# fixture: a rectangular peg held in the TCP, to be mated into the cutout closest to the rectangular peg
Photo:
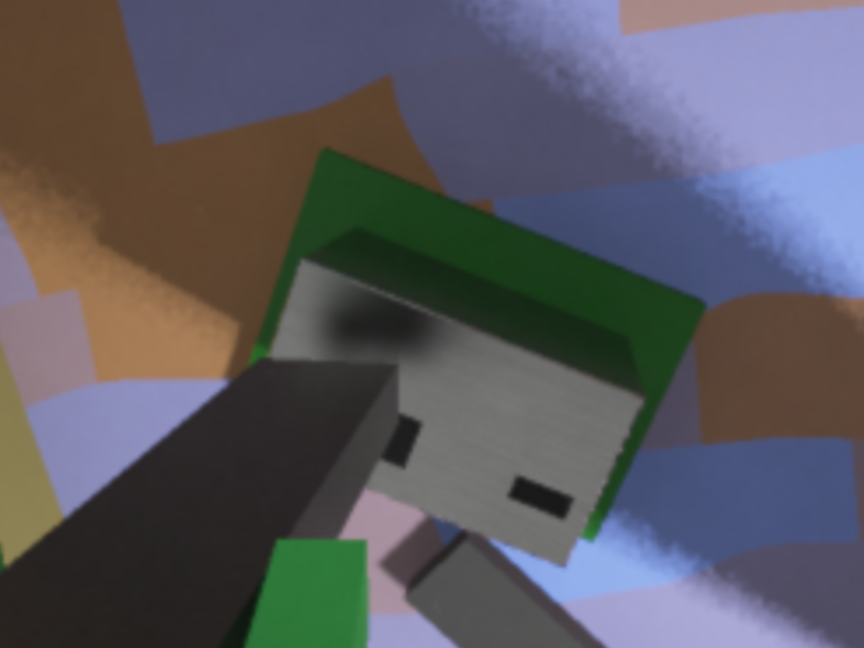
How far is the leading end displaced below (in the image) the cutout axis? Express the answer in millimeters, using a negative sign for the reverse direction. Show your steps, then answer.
Leading end at x=329, y=389, cutout at x=355, y=422
Gap along the axis ≈ 25.1 mm
Pushed straight in, it lands at x=354, y=359
Its miss has a component of 63.0 px up in the image
Scale that way ≈ 3.87 px/mm
Offset = 63.0 / 3.87 = 16.3 mm
Final answer: -16.3
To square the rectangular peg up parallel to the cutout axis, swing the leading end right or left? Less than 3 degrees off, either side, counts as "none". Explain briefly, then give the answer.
Leading end at x=329, y=389
50 mm back along its center line: x=256, y=478
If it were straight, that would be at x=256, y=478
The difference has a component of 0.0 px right
At about 5.84 px/mm, that's 0.0 / 5.84 = 0.0 mm
Its back end leans asin(0.0 / 50) = 0° that way
Final answer: none
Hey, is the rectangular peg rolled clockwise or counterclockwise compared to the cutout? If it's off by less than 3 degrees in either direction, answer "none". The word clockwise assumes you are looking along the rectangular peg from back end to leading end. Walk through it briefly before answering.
Across its leading end, its midline runs from x=260, y=386 to x=399, y=393
Matched to the cutout, that would run from x=264, y=363 to x=394, y=416
So it's rolled about 20° counterclockwise
Final answer: Counterclockwise
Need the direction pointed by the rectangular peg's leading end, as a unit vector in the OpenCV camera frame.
[0.10, -0.26, 0.96]
